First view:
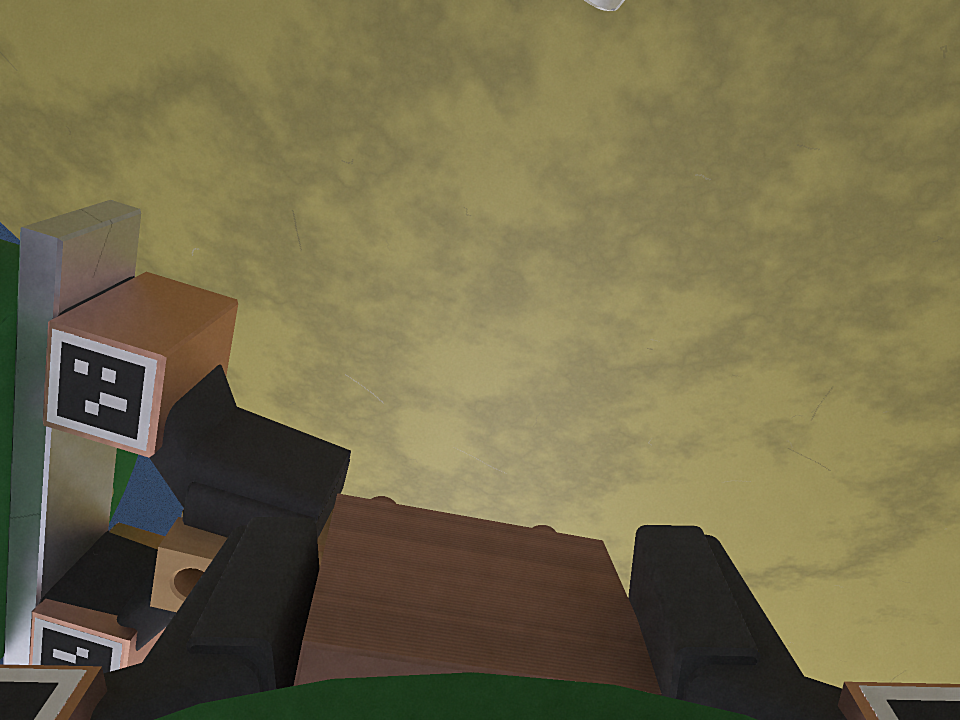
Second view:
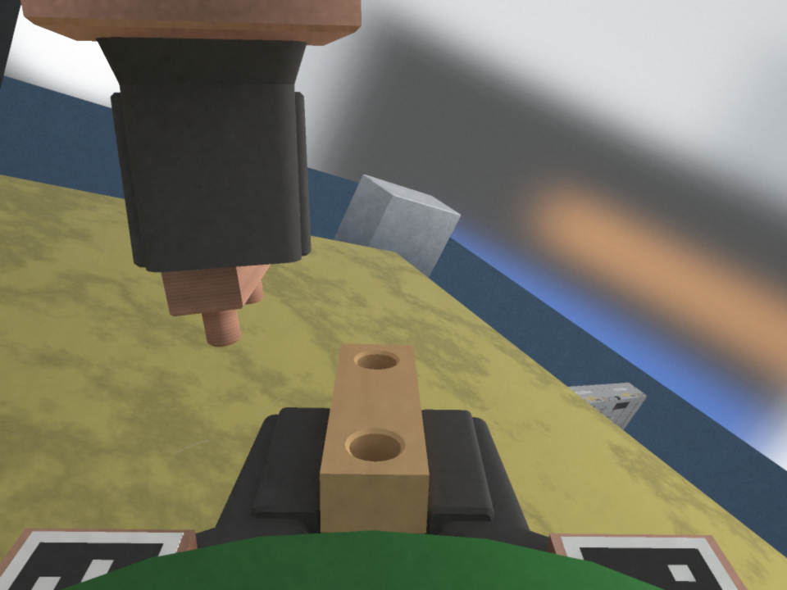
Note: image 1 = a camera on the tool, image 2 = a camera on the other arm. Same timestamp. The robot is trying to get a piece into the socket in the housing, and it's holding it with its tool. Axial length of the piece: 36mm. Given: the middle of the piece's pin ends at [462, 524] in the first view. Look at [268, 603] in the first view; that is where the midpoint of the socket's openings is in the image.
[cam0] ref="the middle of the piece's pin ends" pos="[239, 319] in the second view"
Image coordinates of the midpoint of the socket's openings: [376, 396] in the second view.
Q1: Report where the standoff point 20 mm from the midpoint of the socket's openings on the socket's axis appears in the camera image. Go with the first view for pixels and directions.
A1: [224, 712]
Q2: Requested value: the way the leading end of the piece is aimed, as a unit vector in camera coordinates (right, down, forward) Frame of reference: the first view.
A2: [-0.07, -0.29, 0.95]
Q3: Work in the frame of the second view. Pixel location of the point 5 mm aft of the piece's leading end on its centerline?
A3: [234, 291]
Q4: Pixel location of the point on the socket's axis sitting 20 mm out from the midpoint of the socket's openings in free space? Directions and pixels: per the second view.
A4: [379, 252]
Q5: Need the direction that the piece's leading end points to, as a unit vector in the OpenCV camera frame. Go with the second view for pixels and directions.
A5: [0.10, 0.96, 0.26]
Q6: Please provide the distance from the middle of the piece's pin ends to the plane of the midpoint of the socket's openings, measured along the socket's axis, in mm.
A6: 1.1
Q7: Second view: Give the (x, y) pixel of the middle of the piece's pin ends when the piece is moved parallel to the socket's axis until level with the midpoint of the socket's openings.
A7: [239, 325]
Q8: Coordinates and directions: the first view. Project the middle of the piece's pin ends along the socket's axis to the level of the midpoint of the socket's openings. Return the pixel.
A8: [462, 519]
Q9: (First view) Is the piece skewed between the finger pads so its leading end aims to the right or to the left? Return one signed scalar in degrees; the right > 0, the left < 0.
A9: -4.5
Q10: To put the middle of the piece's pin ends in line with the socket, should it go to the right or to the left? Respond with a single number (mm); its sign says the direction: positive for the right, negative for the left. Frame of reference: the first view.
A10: -24.8
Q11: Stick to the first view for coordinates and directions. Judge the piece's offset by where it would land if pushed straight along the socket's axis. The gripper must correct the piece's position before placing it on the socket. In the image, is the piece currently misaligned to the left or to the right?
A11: To the right
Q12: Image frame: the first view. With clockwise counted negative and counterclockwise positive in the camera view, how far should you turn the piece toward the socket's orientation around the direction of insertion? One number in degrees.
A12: -2.4°
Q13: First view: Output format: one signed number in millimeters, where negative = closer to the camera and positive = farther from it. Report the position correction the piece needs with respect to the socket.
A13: 23.3
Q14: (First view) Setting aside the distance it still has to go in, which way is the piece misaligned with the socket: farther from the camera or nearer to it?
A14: Nearer
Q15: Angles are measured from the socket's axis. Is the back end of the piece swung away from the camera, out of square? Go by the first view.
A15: No
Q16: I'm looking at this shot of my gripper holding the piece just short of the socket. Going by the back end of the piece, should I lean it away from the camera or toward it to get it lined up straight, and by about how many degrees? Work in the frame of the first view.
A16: Away from the camera, 7.3°
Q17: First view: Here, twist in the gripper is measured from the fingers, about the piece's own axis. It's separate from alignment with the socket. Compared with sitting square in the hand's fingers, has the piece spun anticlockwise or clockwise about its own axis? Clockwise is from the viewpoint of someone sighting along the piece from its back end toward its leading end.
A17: Clockwise
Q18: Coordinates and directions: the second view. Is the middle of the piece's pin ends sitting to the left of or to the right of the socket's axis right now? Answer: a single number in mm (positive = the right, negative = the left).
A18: -20.1
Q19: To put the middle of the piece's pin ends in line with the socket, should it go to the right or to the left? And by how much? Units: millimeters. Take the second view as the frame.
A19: 20.1 mm right
